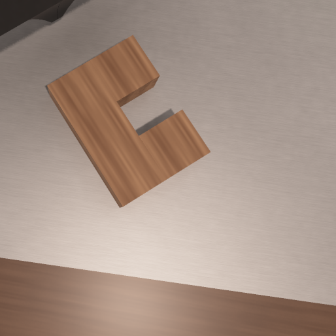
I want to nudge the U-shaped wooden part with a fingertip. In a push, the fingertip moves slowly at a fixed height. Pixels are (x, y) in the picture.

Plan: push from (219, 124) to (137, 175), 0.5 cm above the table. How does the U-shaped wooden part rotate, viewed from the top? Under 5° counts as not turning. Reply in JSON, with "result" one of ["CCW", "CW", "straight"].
{"result": "CW"}

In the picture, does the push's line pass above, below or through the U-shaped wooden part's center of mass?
Below it

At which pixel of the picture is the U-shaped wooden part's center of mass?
(122, 124)

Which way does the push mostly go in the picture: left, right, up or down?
left
